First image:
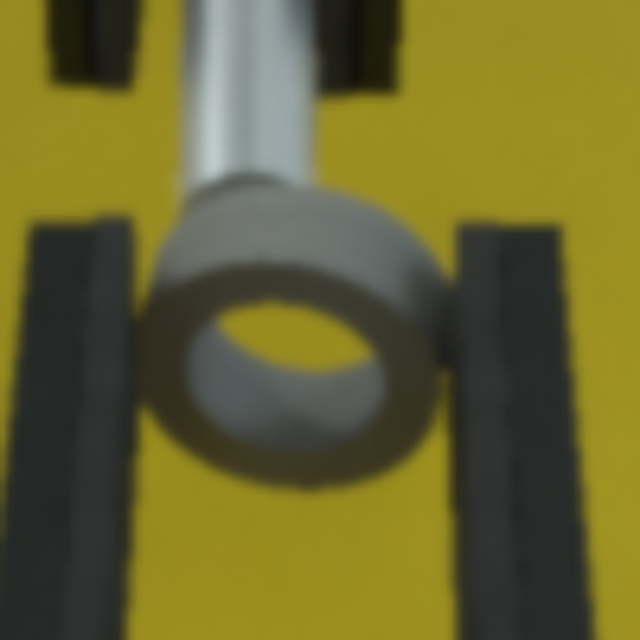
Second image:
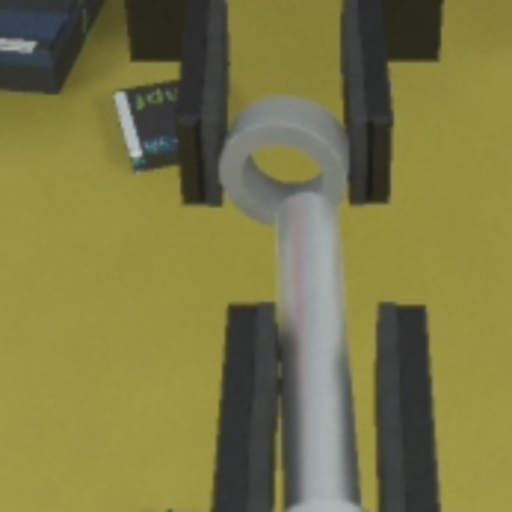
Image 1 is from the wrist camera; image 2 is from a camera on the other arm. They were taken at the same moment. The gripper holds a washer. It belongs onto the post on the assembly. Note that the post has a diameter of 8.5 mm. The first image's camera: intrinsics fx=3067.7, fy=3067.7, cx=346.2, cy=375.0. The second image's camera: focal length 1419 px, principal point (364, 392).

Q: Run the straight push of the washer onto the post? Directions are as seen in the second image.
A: No. Swing the washer's rear end 9° left, pivoting on its leading end. Move the washer 3.1 mm right and 1.1 mm farther from the camera. Then slide it straight on.
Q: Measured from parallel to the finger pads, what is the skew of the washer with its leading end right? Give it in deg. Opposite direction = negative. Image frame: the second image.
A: -8
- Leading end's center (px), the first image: (303, 299)
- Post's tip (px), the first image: (248, 226)
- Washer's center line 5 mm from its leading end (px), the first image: (289, 358)
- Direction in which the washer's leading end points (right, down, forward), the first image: [0.14, -0.68, 0.72]
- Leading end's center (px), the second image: (282, 178)
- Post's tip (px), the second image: (307, 218)
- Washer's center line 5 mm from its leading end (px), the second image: (287, 157)
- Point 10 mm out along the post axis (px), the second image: (304, 173)
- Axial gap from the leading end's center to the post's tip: 7.6 mm
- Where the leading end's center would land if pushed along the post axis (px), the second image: (283, 212)
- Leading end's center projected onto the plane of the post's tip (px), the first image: (301, 213)
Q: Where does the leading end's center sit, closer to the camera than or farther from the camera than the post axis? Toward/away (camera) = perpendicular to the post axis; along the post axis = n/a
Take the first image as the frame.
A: Closer
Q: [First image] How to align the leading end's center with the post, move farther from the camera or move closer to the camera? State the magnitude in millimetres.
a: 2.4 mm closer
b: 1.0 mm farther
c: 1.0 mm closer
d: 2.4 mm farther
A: b
